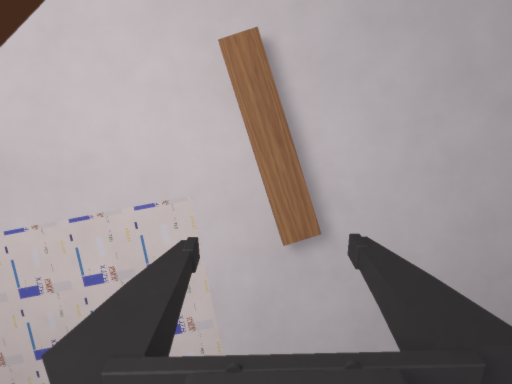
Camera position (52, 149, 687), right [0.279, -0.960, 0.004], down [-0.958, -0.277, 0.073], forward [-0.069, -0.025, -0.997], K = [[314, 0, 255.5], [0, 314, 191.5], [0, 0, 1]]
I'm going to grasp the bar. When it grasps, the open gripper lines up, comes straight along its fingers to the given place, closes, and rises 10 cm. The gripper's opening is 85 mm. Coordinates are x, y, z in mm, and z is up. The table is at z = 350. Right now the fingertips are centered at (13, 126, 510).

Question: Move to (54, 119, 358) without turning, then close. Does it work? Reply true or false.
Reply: true

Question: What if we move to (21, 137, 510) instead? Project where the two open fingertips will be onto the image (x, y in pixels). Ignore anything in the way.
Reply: (184, 229) and (333, 226)

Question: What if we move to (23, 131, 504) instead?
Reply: (197, 226) and (342, 223)

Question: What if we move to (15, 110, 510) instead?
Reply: (228, 252) and (376, 248)

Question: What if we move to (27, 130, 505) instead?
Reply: (201, 220) and (347, 217)

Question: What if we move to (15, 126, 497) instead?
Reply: (203, 239) and (342, 236)

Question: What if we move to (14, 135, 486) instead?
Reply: (193, 233) and (324, 230)

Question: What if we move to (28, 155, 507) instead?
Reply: (159, 207) and (306, 204)
